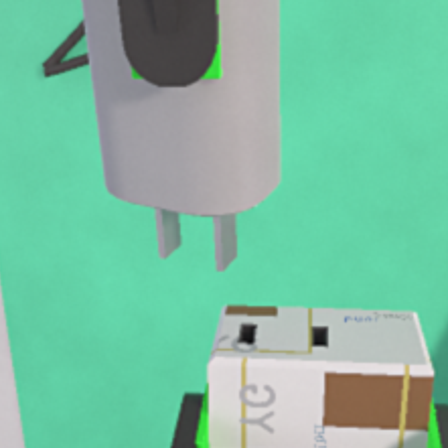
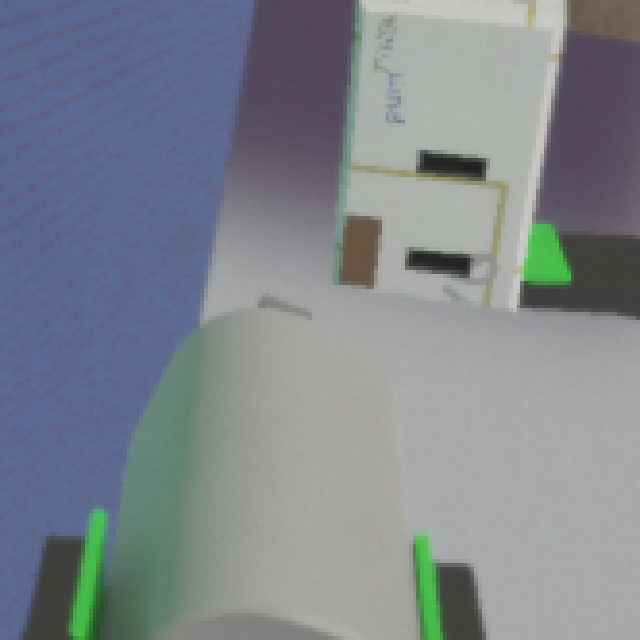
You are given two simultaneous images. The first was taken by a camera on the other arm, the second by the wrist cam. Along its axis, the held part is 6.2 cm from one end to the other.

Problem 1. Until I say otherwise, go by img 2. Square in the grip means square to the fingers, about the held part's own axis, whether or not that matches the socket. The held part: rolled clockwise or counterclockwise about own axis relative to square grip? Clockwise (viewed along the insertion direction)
Clockwise
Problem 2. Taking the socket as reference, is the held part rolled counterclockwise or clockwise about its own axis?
Clockwise
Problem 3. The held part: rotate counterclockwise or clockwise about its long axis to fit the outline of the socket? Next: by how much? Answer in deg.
Counterclockwise, 21°
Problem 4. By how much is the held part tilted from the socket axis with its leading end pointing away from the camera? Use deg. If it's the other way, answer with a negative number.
0
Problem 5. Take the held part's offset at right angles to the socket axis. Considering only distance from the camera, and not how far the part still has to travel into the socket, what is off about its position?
It is too far from the camera
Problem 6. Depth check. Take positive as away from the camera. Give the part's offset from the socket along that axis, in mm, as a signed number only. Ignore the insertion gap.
+19.5
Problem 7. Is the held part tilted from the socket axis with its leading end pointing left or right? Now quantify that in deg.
Left, 8°
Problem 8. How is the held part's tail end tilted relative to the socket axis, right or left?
Right
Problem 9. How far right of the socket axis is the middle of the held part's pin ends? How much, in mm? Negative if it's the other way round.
-17.6
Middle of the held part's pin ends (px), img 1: [198, 258]
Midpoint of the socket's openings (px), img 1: [283, 334]
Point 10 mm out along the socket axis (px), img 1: [284, 282]
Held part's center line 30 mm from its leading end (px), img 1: [188, 113]
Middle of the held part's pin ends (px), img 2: [262, 346]
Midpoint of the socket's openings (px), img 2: [445, 215]
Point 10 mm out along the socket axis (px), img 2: [440, 256]
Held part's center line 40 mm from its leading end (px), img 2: [255, 575]
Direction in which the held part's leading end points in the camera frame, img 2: [0.07, -0.50, 0.86]
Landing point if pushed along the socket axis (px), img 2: [270, 320]
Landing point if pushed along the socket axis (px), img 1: [198, 287]
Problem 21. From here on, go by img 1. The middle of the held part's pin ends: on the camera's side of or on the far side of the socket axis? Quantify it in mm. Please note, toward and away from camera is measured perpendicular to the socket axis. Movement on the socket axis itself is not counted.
Far side, 20.9 mm
